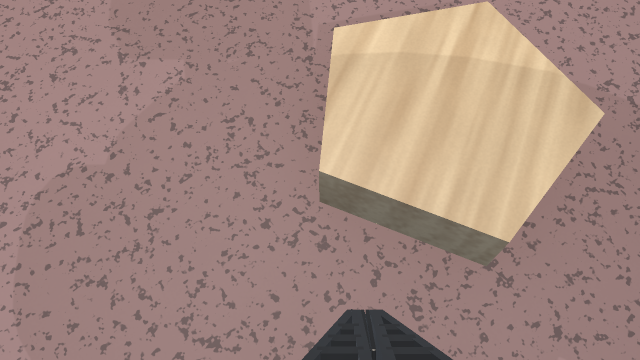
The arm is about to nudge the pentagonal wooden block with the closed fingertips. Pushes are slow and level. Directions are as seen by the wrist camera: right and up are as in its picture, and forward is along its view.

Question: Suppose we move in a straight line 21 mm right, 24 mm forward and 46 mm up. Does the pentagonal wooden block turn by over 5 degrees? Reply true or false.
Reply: false
